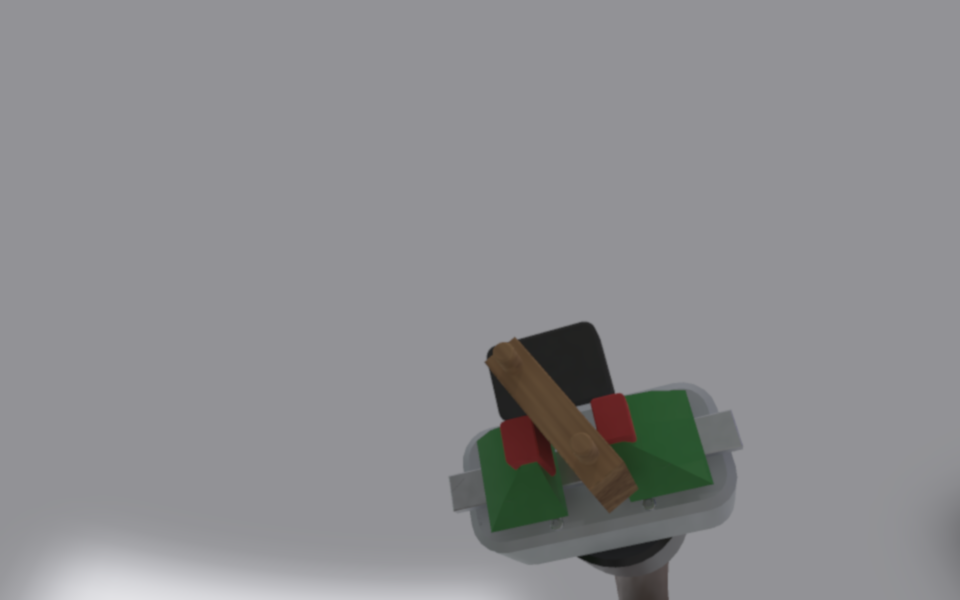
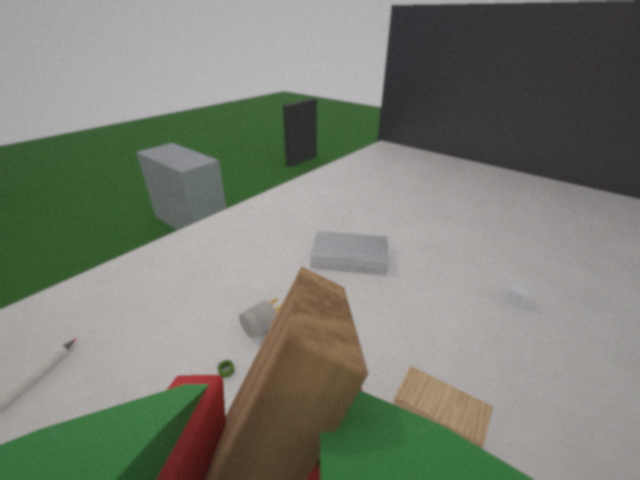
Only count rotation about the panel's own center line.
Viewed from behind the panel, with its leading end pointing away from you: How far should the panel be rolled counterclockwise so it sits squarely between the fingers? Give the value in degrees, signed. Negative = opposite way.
27

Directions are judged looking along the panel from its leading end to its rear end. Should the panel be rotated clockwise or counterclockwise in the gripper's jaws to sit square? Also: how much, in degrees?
clockwise, 27 deg

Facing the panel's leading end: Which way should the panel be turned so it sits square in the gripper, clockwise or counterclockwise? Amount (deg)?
clockwise, 27 deg
